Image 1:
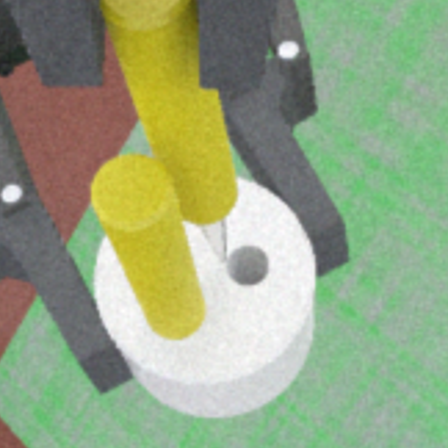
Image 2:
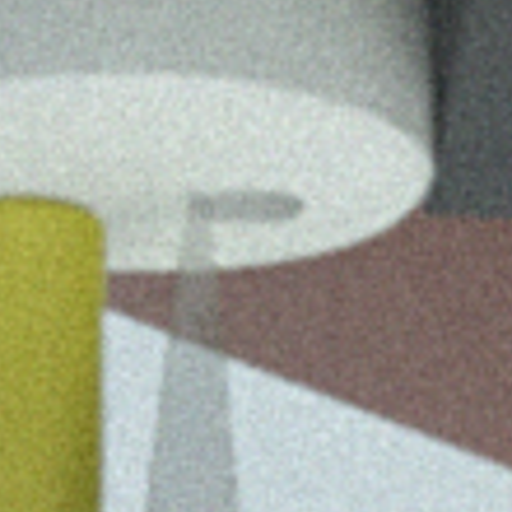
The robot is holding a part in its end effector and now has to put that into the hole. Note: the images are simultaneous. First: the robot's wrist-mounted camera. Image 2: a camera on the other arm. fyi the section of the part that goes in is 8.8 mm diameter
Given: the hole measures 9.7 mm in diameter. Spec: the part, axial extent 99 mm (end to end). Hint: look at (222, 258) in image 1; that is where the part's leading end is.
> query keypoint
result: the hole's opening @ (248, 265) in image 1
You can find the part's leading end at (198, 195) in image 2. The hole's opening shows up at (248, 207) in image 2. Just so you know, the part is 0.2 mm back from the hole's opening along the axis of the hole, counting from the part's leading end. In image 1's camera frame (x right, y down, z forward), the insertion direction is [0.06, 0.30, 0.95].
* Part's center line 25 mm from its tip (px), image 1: (209, 211)
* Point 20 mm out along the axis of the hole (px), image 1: (243, 232)
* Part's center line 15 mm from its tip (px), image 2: (195, 373)
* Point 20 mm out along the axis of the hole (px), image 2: (249, 442)
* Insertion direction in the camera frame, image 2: [0.00, -1.00, 0.08]
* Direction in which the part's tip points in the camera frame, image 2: [0.01, -0.99, 0.14]
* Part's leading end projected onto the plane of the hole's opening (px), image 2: (198, 192)
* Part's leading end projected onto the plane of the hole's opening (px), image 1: (222, 259)

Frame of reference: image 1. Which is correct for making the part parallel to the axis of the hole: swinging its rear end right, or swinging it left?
Right

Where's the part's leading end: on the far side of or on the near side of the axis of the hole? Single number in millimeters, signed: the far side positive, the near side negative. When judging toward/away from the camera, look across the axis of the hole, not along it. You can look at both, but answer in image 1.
2.4

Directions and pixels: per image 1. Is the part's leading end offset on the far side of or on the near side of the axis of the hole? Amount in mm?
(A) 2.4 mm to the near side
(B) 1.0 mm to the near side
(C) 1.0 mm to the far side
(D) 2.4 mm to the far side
D

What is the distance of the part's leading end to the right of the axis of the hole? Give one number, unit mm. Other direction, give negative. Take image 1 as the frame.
-5.3

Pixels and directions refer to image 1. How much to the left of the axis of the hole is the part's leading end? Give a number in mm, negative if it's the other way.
5.3
